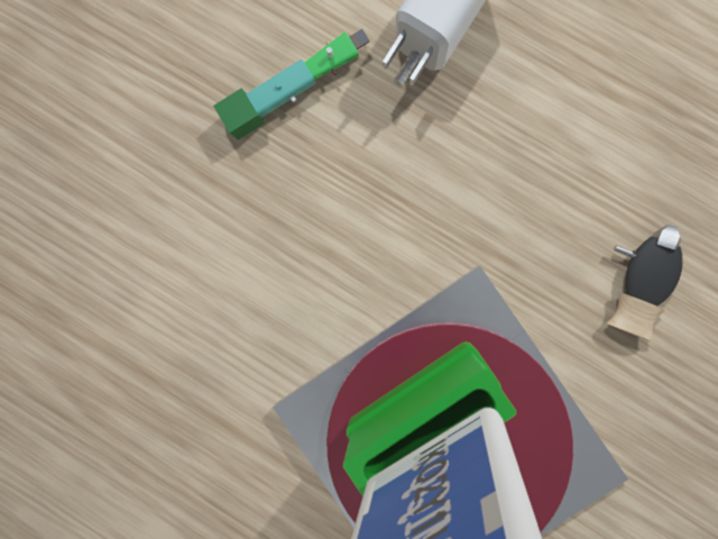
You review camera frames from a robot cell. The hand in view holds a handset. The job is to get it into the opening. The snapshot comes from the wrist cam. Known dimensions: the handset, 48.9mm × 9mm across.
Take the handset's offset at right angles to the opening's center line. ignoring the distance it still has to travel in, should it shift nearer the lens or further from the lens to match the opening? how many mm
nearer the lens, 2 mm
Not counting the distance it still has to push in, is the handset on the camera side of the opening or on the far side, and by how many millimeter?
On the far side, 2 mm.
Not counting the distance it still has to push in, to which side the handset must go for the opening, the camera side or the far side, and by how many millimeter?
To the camera side, 2 mm.
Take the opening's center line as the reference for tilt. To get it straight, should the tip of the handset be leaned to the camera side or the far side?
Lean it 3° to the far side.
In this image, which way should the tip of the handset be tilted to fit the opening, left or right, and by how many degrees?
Left, 6 degrees
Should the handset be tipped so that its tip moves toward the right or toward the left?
Its tip should move toward the left.
